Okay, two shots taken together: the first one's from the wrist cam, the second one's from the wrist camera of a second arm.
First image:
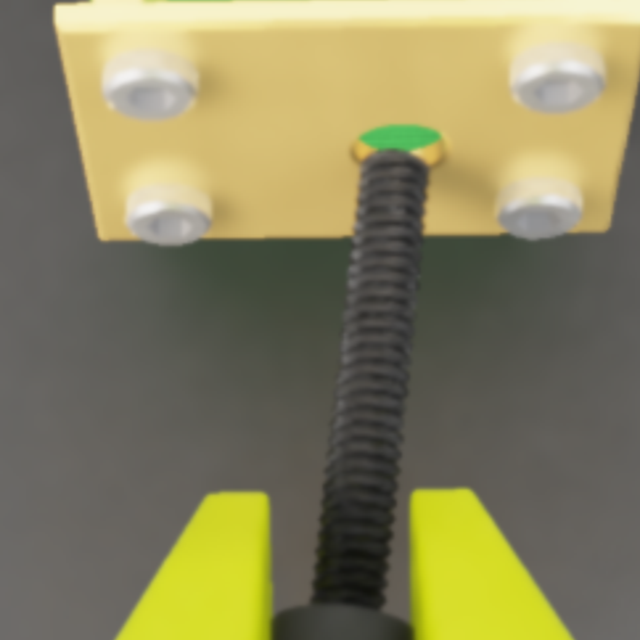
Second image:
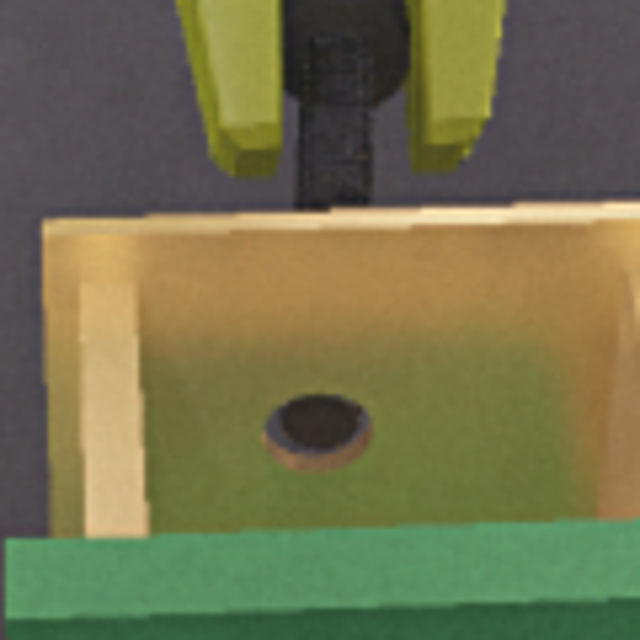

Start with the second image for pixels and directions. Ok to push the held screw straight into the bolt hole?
Not yet. Tilt the held screw's back end 7° to the left, pivoting on its tip. Move the held screw 1.3 mm nearer to the camera. Then push it straight in.
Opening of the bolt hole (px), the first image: [400, 150]
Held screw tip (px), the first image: [395, 165]
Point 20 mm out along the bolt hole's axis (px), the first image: [407, 419]
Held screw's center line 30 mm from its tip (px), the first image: [351, 571]
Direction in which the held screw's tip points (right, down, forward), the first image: [0.10, -0.93, 0.35]
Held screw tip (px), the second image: [319, 423]
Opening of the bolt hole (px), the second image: [315, 412]
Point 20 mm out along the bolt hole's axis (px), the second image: [290, 187]
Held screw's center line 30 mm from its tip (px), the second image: [337, 96]
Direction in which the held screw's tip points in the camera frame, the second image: [-0.07, 0.61, -0.79]
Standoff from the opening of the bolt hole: 0.4 mm
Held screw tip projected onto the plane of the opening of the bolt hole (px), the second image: [320, 428]
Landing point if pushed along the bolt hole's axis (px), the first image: [395, 159]
